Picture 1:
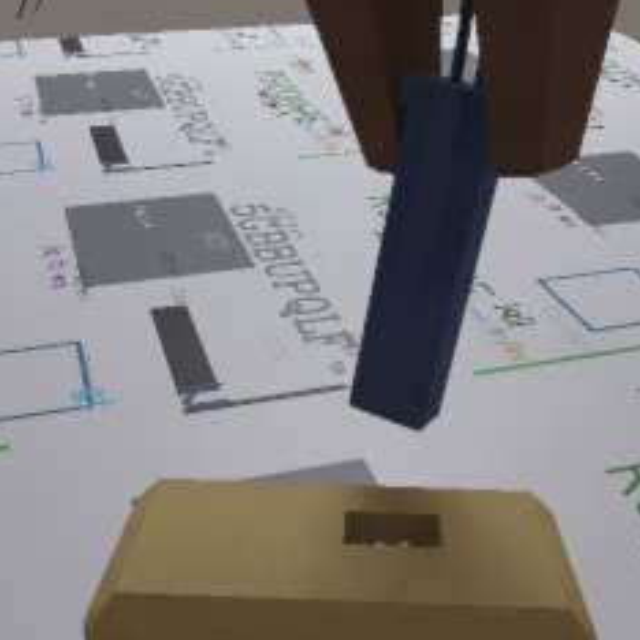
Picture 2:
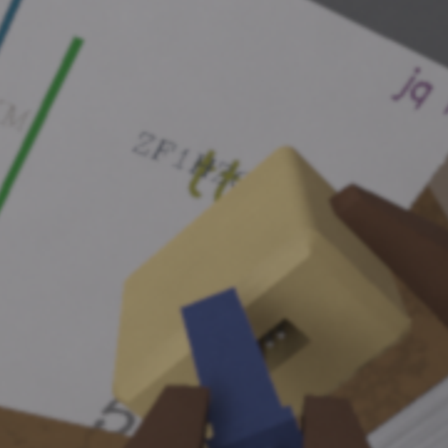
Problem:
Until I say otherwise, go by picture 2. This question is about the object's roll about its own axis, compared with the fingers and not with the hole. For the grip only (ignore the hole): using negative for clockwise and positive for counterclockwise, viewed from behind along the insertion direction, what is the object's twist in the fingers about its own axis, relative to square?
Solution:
22°
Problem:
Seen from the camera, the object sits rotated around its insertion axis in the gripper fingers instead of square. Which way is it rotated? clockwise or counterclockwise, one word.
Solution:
counterclockwise
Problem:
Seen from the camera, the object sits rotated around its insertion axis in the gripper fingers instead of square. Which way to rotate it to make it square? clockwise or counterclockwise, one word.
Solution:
clockwise
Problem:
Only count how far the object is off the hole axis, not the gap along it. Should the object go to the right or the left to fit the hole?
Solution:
It should go to the right.
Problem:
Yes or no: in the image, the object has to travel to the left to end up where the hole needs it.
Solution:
No
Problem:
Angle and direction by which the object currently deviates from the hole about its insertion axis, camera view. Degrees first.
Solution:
25° clockwise
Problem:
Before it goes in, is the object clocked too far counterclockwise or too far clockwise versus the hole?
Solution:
clockwise
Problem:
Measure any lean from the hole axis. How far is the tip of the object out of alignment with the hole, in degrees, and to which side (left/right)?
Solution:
8 degrees, left
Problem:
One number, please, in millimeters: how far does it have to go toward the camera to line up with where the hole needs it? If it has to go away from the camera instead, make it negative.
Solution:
-10 mm
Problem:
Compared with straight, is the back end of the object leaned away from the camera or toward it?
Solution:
Toward the camera
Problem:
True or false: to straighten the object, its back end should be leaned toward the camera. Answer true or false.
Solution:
false
